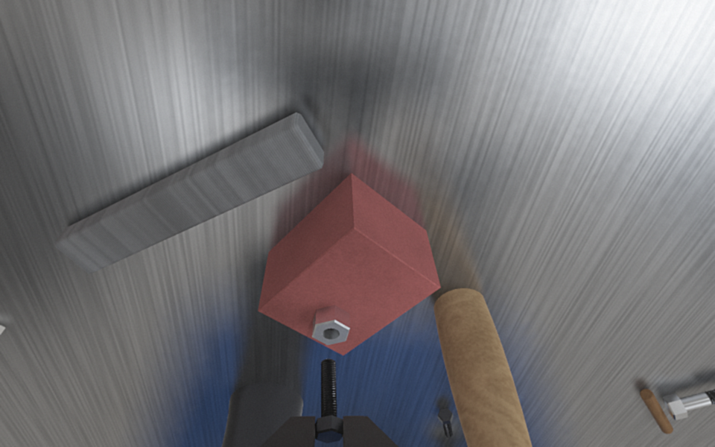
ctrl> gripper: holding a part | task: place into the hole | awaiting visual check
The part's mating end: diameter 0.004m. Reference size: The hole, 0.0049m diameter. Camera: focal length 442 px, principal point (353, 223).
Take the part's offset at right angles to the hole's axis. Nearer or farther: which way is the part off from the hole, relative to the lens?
Nearer
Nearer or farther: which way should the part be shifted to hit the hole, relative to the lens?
Farther
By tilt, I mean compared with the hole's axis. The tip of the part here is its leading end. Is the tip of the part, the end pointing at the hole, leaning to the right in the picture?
No
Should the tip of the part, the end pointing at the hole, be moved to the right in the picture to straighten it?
Yes
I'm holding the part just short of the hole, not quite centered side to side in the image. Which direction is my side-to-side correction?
Rightward.
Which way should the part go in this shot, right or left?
It should go right.
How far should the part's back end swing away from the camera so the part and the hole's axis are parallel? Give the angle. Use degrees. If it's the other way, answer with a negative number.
-2
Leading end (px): (328, 362)
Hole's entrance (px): (330, 333)
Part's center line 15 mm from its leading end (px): (329, 418)
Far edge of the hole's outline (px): (330, 339)
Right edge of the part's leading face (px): (335, 362)
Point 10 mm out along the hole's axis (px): (330, 364)
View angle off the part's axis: 57 degrees
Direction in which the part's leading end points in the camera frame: [-0.06, -0.64, 0.77]
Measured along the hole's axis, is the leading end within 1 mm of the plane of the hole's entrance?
No
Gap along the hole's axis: 1.01 cm
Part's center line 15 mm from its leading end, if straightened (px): (327, 417)
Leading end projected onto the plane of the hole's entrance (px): (328, 331)
